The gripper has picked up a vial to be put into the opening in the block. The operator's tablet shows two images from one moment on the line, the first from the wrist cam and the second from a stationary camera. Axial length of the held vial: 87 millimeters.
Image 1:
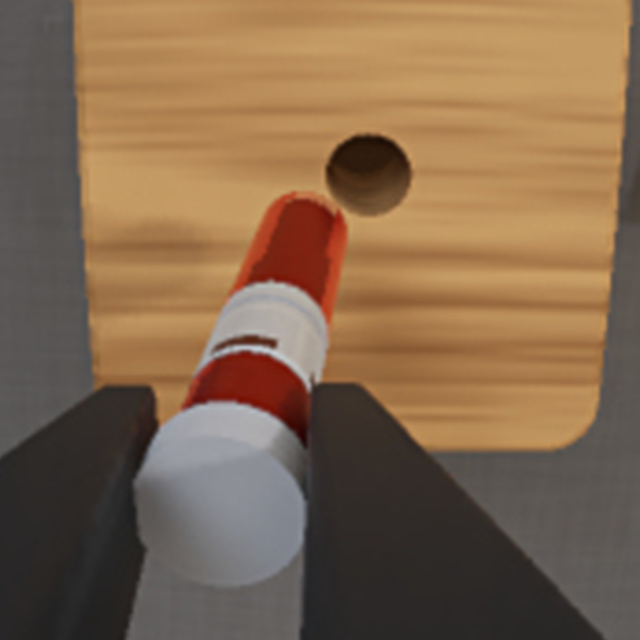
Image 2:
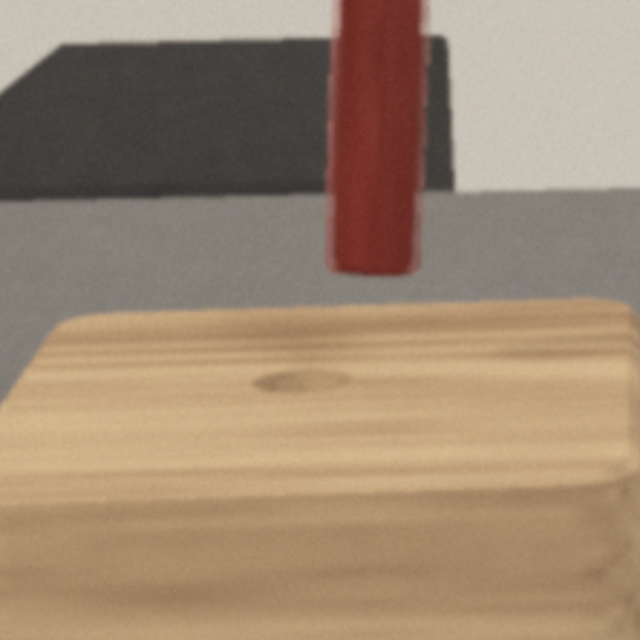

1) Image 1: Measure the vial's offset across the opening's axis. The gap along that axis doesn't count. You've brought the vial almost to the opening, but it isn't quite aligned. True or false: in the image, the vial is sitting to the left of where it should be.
True

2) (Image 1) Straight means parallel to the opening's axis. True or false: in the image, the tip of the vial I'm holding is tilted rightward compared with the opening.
True

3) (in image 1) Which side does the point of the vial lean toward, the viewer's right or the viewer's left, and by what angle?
The viewer's right, 5°

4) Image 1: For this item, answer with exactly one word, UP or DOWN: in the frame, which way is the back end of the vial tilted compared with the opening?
DOWN

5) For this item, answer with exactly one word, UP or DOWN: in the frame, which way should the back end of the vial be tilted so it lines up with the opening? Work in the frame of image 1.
UP

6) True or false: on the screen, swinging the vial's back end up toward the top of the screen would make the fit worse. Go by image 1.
False

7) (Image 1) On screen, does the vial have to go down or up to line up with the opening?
Up

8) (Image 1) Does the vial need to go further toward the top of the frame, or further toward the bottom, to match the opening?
Further toward the top

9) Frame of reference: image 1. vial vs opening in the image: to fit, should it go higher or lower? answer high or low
high
